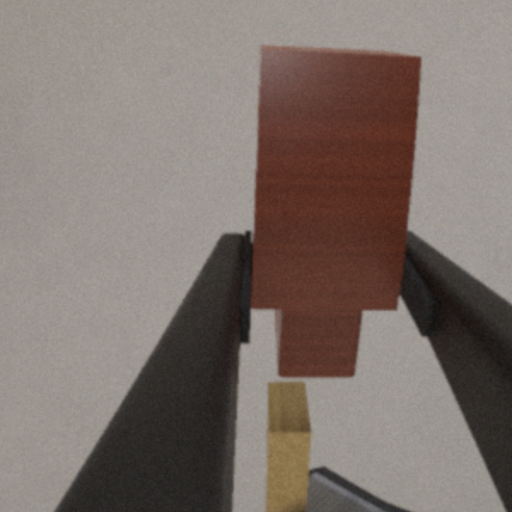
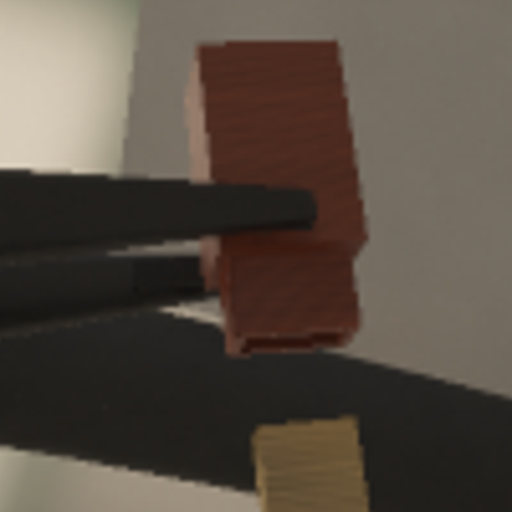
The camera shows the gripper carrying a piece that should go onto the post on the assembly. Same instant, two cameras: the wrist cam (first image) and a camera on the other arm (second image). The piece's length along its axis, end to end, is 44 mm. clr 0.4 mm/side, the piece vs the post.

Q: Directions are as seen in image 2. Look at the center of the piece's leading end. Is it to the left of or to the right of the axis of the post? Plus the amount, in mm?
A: 0 mm
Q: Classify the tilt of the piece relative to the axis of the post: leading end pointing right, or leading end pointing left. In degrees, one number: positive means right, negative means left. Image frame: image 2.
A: -0.4
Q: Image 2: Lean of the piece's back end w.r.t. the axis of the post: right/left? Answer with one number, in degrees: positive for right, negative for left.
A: 0.4
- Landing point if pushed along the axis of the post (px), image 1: (308, 406)
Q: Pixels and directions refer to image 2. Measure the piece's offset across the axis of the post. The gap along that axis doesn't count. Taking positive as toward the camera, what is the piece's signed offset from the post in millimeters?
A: +3 mm
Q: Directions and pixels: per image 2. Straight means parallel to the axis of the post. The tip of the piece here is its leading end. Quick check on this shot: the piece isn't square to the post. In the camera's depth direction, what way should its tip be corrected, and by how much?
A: Toward the camera, 1.9°
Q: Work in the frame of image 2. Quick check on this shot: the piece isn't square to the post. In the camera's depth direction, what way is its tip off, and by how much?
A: Away from the camera, 1.9°
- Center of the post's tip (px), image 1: (288, 405)
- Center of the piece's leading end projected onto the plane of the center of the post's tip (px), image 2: (304, 421)
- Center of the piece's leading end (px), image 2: (293, 342)
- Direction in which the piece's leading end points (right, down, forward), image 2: [0.14, 0.93, -0.35]
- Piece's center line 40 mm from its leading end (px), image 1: (330, 79)
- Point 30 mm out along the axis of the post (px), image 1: (293, 234)
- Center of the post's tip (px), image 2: (303, 427)
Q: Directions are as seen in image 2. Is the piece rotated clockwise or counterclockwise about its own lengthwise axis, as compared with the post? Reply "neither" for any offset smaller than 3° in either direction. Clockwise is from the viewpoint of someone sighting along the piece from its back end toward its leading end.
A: neither
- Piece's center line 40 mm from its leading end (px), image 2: (262, 93)
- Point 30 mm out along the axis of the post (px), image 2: (277, 233)
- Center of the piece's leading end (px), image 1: (311, 345)
